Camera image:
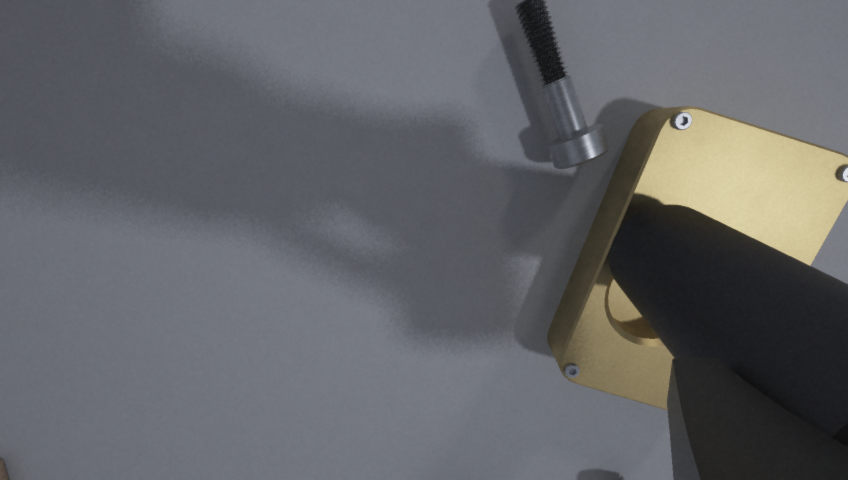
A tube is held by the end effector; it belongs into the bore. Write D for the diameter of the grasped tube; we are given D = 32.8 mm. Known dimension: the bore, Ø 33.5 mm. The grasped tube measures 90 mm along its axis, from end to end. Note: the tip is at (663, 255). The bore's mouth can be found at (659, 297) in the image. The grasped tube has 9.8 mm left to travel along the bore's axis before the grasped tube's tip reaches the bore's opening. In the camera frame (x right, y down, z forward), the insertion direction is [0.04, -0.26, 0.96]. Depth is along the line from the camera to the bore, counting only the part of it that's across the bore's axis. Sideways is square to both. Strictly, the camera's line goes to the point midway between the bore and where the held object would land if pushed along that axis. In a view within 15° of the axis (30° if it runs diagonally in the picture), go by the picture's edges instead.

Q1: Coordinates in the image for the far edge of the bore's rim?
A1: (695, 323)
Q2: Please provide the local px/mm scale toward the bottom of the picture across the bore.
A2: 3.0
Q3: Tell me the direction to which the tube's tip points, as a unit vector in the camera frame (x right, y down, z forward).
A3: [0.12, -0.29, 0.95]
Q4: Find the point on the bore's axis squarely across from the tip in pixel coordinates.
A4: (673, 309)
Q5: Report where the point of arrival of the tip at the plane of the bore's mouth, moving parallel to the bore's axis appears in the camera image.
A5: (649, 246)
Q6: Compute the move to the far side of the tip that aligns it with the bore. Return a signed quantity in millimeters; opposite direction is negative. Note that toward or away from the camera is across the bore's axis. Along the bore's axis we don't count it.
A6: 15
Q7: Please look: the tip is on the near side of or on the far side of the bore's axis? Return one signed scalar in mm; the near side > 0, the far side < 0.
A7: 15
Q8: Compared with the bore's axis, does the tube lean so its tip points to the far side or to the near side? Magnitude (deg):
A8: Far side, 2°
